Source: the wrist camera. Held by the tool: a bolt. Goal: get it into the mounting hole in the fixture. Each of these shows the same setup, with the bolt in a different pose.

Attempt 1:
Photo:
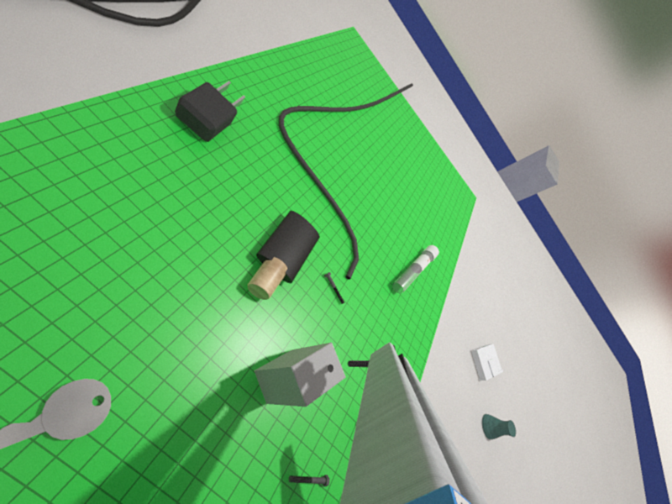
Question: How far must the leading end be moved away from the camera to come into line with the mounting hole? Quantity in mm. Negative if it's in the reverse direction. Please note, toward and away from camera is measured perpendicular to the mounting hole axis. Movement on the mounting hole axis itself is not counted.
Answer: -3
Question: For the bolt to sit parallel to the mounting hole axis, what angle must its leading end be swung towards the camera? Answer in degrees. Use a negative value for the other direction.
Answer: -3
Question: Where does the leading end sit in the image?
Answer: (349, 363)

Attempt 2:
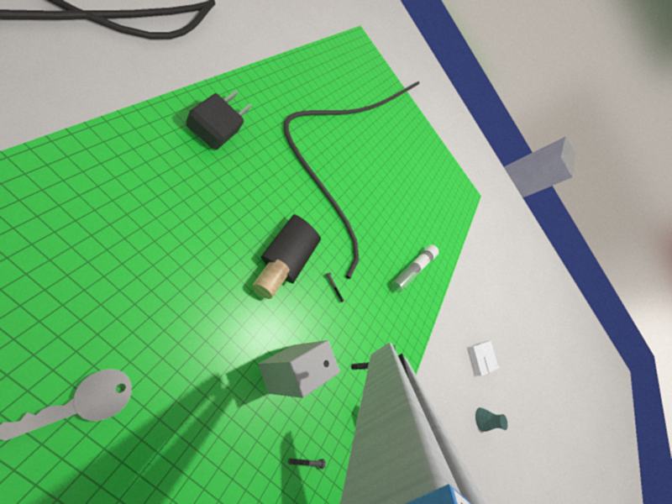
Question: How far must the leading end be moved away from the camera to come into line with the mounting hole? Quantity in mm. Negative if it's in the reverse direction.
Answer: +1
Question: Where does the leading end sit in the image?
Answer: (352, 366)

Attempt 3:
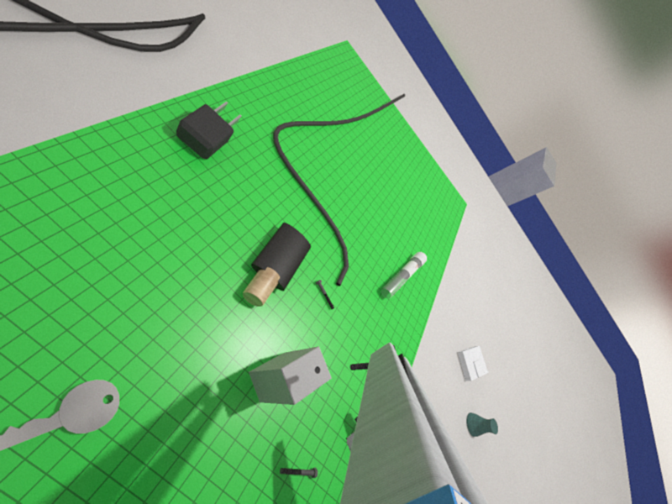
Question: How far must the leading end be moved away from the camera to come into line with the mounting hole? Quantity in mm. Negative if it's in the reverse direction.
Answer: 0
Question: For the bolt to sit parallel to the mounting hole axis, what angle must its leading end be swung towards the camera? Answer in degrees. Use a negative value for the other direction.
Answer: 0
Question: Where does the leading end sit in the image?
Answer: (351, 367)

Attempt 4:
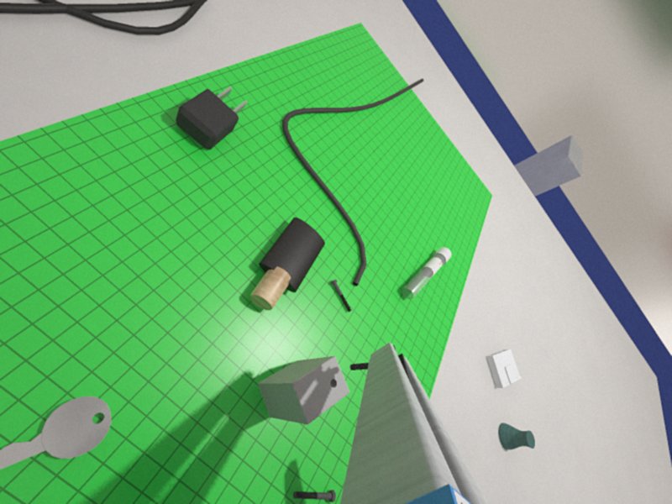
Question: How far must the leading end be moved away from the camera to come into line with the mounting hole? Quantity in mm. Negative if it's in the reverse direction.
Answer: -5
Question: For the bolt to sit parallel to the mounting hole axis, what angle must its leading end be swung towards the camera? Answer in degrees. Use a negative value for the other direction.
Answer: -3
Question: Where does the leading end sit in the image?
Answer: (351, 367)

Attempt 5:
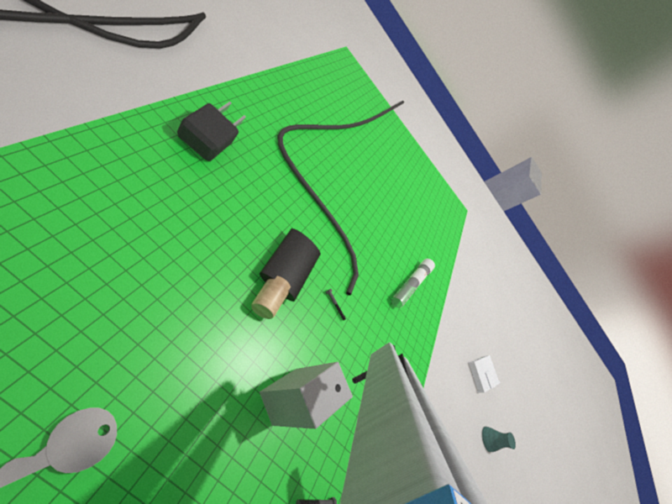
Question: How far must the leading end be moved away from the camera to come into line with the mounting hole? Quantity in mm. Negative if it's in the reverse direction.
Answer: +1
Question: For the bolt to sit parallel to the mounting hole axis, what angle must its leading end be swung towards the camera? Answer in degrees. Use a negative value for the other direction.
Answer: -1
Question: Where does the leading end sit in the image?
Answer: (354, 380)

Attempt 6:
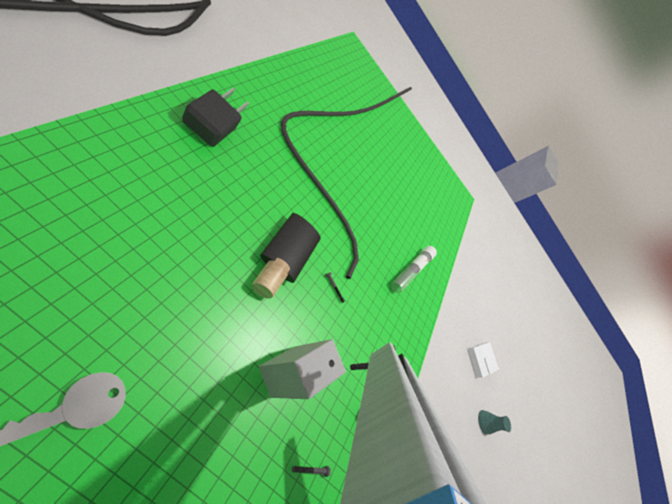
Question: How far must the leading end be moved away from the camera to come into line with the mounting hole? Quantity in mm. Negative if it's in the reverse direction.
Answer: +1
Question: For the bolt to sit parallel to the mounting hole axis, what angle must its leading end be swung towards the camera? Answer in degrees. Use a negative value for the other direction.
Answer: 0
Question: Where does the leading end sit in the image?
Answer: (351, 367)
